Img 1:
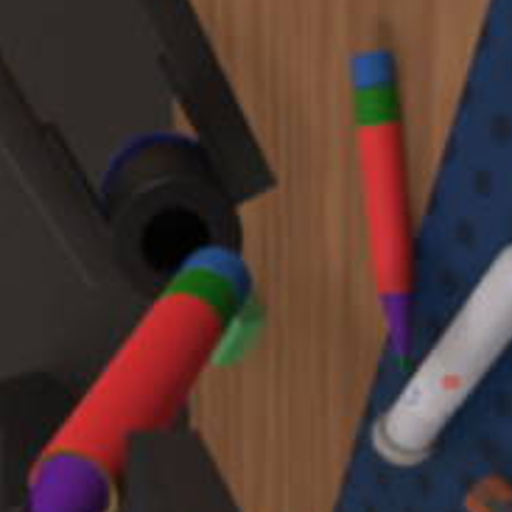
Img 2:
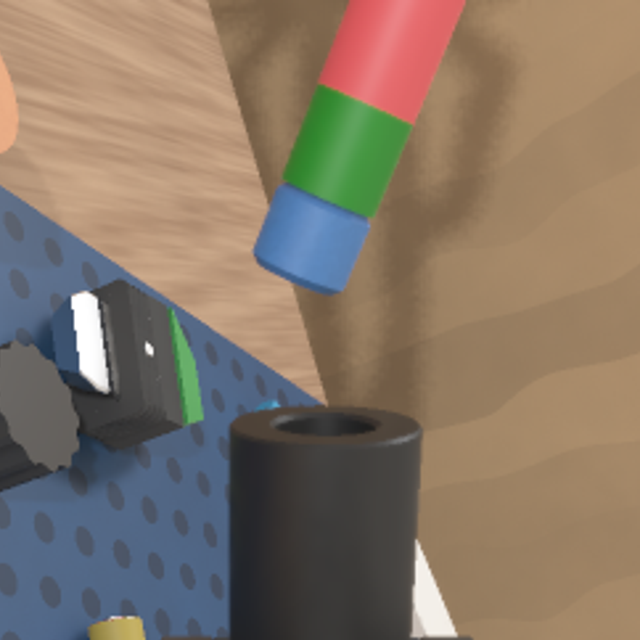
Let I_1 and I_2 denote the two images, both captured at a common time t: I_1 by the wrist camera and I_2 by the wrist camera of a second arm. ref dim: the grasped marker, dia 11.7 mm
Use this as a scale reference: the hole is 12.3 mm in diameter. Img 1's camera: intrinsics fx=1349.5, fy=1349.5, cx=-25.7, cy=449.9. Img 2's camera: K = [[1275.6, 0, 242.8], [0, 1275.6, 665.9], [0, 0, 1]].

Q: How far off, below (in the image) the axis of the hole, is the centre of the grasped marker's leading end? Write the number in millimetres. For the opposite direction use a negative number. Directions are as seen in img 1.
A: 2.4
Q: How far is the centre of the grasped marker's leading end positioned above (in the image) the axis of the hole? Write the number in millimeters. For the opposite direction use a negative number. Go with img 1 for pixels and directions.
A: -2.4
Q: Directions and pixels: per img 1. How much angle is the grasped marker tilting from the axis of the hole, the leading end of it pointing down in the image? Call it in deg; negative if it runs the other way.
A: -10
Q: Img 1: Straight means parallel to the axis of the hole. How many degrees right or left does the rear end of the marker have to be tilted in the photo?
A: 20° right.
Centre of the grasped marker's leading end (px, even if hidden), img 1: (218, 278)
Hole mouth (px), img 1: (177, 242)
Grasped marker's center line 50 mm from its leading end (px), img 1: (122, 418)
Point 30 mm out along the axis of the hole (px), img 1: (189, 284)
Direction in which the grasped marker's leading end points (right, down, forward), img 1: [0.40, -0.48, 0.78]
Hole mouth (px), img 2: (325, 423)
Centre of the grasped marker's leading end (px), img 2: (294, 278)
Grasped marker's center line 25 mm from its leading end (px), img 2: (382, 61)
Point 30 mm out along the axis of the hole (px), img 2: (332, 152)
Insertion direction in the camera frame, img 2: [0.00, 0.92, 0.39]
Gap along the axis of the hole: 16.1 mm
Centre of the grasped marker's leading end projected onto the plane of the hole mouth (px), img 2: (292, 414)
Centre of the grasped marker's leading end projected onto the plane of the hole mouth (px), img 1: (209, 256)
